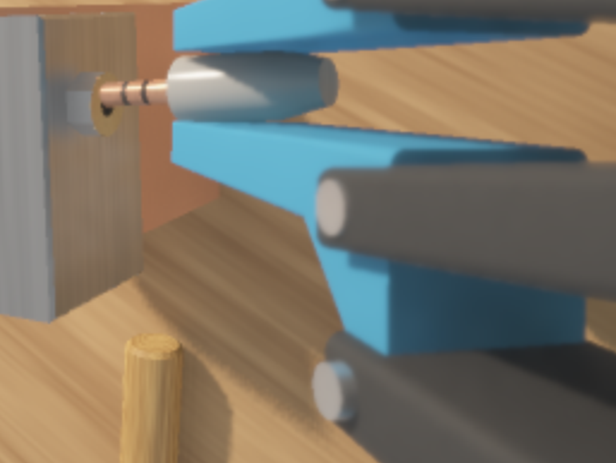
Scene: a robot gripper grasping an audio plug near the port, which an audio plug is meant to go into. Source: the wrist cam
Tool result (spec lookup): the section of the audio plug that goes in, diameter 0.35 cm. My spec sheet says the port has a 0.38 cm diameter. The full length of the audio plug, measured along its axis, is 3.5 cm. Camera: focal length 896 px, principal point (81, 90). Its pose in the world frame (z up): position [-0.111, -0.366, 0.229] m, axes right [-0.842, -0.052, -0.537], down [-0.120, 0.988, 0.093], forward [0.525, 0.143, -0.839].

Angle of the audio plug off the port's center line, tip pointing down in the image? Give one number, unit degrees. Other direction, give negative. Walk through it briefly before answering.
Tip at (104, 95)
30 mm back along its center line: (293, 84)
If it were straight, that would be at (303, 99)
The difference has a component of 14.7 px up in the image
At about 7.85 px/mm, that's 14.7 / 7.85 = 1.9 mm
Its tail end leans asin(1.9 / 30) = 4° that way, so its tip points down in the image
Final answer: 4
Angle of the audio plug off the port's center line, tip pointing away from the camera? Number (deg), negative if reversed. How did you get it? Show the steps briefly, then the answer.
If it were straight, the audio plug would be seen about 59° from end-on
It's seen about 53° from end-on
Its tail end leans 59 - 53 = 6° toward the camera, so its tip points away from the camera
Final answer: 6
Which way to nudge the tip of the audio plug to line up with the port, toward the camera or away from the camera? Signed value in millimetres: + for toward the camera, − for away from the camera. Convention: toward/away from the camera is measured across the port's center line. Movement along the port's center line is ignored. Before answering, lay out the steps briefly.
Tip at (104, 95), port at (107, 104)
Gap along the axis ≈ 1.5 mm
Pushed straight in, it lands at (95, 94)
Its miss has a component of 11.7 px toward the camera
Scale that way ≈ 3.47 px/mm
Offset = 11.7 / 3.47 = 3.4 mm
Final answer: -3.4
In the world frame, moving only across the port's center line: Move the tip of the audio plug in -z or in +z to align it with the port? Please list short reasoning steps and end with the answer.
Move down in the image ≈ 1.4 mm, along [-0.10, 0.99, 0.11]
Move away from the camera ≈ 3.4 mm, along [-0.01, 0.11, -0.99]
z: 1.4 × 0.11 + 3.4 × -0.99 = -3.2 mm
Final answer: -z
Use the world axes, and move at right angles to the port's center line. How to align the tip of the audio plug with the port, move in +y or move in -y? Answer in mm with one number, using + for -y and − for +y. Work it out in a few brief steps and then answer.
Move down in the image ≈ 1.4 mm, along [-0.10, 0.99, 0.11]
Move away from the camera ≈ 3.4 mm, along [-0.01, 0.11, -0.99]
y: 1.4 × 0.99 + 3.4 × 0.11 = 1.8 mm
Final answer: -1.8
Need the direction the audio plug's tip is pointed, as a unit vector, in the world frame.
[0.98, 0.18, -0.11]
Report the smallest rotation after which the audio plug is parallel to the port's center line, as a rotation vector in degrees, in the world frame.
[1, -6, -4]
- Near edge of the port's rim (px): (100, 104)
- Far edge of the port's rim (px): (113, 104)
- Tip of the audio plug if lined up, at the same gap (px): (115, 104)
